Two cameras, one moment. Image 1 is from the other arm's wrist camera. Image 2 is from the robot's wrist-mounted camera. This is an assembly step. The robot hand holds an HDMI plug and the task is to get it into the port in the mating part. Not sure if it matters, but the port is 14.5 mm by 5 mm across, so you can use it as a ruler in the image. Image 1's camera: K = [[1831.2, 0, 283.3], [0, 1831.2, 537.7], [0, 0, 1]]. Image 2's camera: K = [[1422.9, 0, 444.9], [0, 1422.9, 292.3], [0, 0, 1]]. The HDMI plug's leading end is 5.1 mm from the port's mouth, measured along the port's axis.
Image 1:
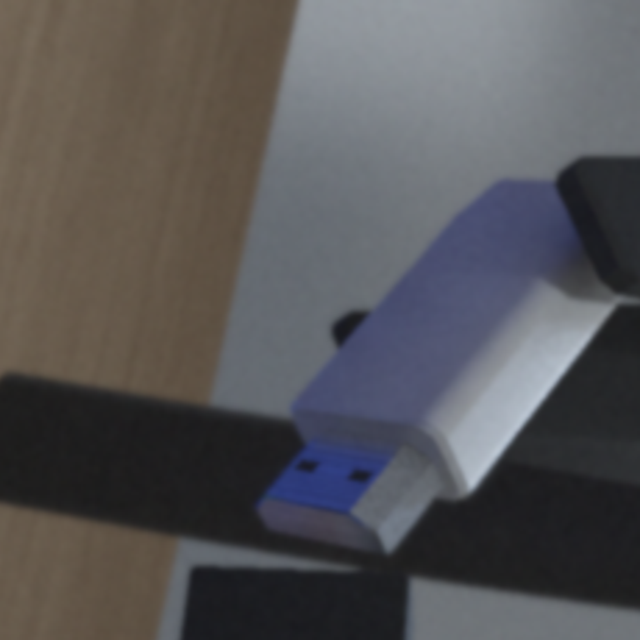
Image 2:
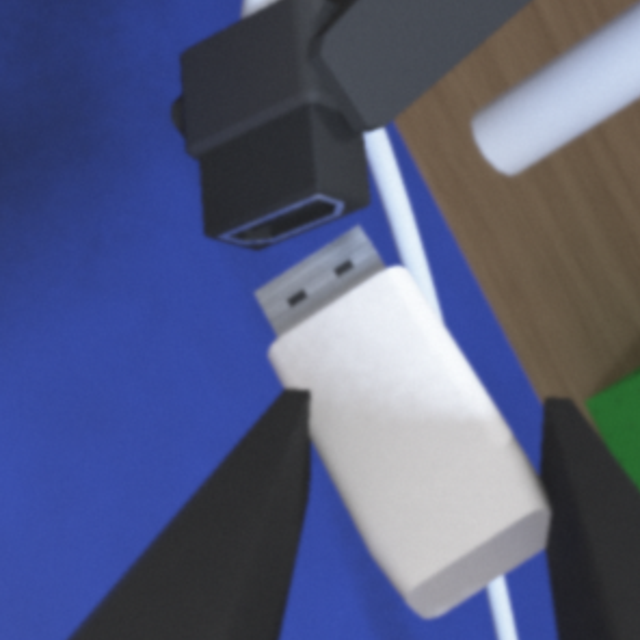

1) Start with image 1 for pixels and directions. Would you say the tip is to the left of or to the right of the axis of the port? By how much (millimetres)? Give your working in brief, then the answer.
Tip at (315, 524), port at (303, 593)
Gap along the axis ≈ 5.1 mm
Pushed straight in, it lands at (309, 575)
Its miss has a component of 4.2 px right
Scale that way ≈ 11.9 px/mm
Offset = 4.2 / 11.9 = 0.4 mm
=> 0.4 mm right
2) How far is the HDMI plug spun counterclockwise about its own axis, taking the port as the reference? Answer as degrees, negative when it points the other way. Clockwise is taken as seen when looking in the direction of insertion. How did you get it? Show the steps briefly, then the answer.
Across its tip, its midline runs from (304, 505) to (325, 542)
Matched to the port, that would run from (313, 508) to (316, 539)
So it's rolled about 24° clockwise
=> -24
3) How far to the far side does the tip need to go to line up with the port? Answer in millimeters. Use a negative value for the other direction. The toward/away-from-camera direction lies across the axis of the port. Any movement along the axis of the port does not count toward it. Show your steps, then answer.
Image 1: tip at (315, 524), port at (303, 593)
Image 2: tip at (313, 267), port at (286, 222)
Let g be the gap along the axis, d the offset away from image 1's camera, and s the offset to the right in image 1
s ≈ 0.4 mm
In image 1 it looks 5.9 mm out along the axis: 0.87 g - 0.5 d = 5.9
In image 2 it looks 2.6 mm across the axis (right is positive): -0.77 d + 0.64 s = 2.6
Solving: g = 5.0 mm, d = -3.0 mm
=> 3.0
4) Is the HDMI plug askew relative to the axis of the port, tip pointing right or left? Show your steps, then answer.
Tip at (315, 524)
30 mm back along its center line: (499, 300)
If it were straight, that would be at (342, 252)
The difference has a component of 160.2 px right
At about 10.8 px/mm, that's 160.2 / 10.8 = 14.8 mm
Its tail end leans asin(14.8 / 30) = 30° that way, so its tip points left
=> left
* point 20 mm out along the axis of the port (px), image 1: (323, 402)
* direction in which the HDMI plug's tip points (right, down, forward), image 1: [-0.57, 0.69, -0.44]
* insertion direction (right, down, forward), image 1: [-0.09, 0.85, -0.52]
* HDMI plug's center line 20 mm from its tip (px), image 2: (386, 394)
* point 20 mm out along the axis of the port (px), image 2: (300, 392)
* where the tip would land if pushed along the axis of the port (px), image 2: (309, 225)
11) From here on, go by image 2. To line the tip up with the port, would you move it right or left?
left
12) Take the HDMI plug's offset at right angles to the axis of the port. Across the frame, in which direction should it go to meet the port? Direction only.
left
